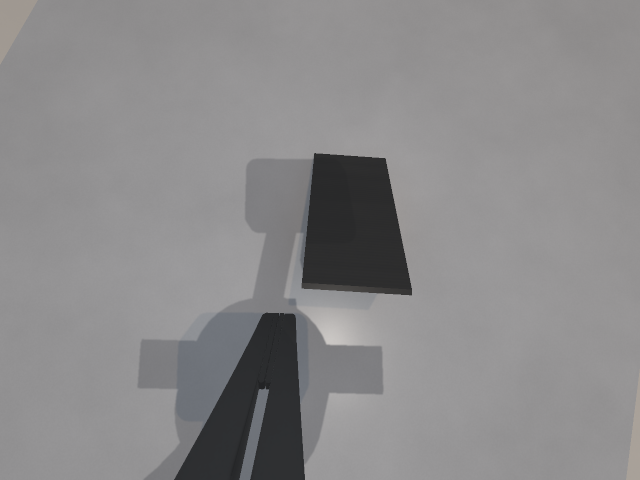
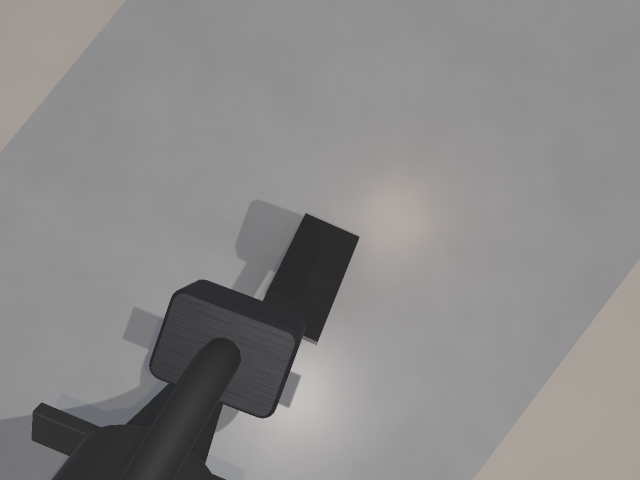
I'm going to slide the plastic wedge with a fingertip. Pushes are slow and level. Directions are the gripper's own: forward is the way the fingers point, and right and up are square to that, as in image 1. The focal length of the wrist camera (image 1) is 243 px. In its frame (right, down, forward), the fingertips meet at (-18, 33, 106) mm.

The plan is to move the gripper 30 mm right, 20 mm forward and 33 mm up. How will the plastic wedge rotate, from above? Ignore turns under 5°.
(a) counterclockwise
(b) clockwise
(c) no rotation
c
